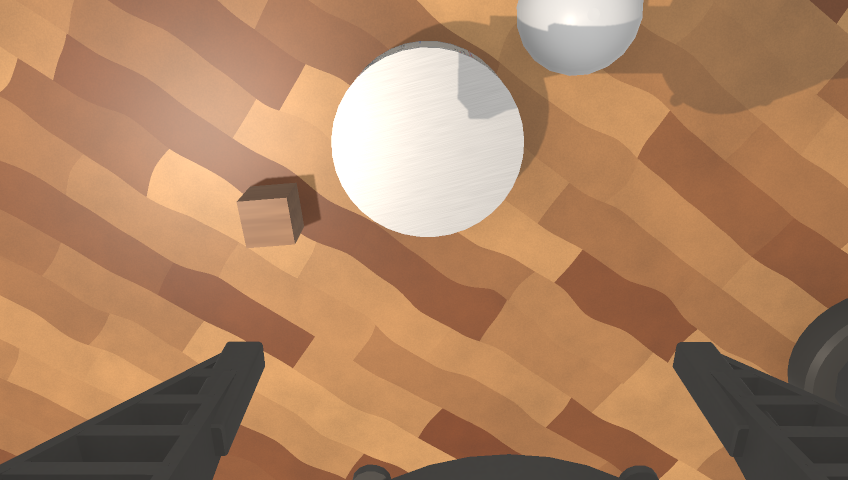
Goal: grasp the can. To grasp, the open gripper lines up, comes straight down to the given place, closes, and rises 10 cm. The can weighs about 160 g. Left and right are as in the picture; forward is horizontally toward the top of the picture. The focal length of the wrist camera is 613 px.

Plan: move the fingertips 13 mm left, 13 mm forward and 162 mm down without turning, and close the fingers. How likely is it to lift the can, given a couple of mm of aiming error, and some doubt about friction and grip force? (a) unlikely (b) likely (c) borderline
b

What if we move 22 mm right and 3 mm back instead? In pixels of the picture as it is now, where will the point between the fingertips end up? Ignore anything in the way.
[559, 366]

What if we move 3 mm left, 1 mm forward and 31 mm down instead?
[452, 289]

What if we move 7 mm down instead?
[467, 339]

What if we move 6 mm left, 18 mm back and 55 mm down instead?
[439, 309]

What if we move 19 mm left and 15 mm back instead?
[389, 407]

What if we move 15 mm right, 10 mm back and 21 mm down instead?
[516, 344]

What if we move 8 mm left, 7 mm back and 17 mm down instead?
[434, 343]
